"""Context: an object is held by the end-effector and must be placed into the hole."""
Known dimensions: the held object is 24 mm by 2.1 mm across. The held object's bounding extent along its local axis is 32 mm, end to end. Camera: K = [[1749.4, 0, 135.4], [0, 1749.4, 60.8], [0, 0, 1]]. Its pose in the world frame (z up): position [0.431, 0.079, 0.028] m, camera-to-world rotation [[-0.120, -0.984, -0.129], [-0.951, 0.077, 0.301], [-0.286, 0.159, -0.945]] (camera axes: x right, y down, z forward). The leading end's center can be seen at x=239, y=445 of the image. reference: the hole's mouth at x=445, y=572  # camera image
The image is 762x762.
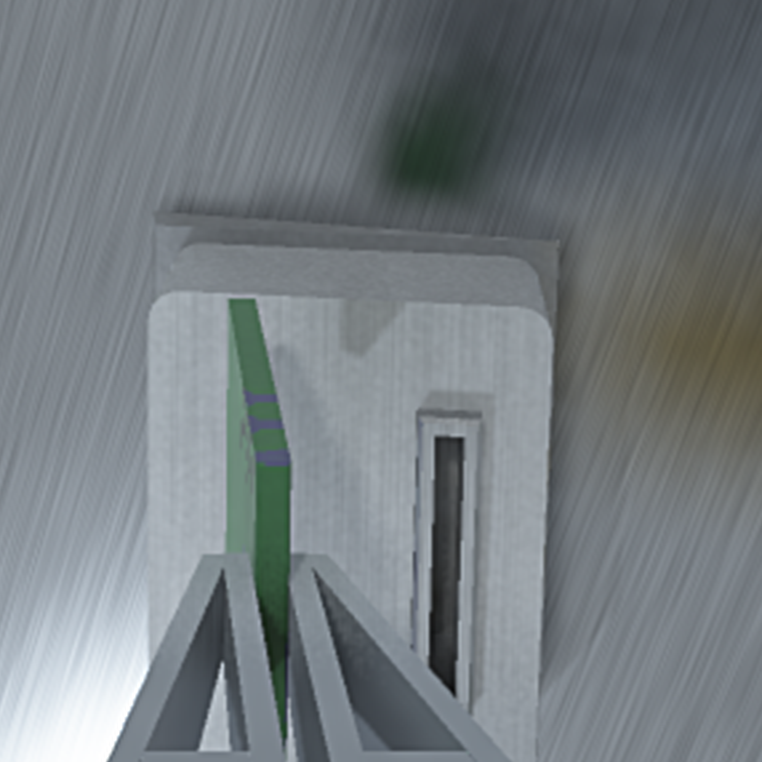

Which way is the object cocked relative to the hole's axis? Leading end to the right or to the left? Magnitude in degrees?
Left, 9°
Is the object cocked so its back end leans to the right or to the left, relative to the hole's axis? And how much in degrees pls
Right, 9°
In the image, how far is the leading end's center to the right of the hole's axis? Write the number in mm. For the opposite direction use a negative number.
-17
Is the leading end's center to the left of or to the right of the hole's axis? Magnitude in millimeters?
Left, 17 mm
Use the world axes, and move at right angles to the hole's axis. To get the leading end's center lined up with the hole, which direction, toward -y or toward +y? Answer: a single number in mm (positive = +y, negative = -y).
-14
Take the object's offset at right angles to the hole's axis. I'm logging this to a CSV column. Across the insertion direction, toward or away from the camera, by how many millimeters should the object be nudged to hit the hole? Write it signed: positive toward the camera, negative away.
-14
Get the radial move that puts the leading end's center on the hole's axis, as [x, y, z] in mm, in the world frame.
[-17.4, -14.3, -2.2]
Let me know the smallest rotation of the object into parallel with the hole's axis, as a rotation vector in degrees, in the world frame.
[-9, 1, 0]
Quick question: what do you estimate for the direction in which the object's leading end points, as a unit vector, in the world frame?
[0.04, 0.28, -0.96]
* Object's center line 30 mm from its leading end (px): x=268, y=635
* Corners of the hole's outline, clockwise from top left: x=434, y=435, x=465, y=437, x=456, y=706, x=426, y=703
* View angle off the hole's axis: 26°
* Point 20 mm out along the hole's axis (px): x=450, y=693
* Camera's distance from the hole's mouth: 15.7 cm
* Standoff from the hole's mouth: 13 mm
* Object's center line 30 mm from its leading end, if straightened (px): x=192, y=630
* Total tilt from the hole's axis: 9°
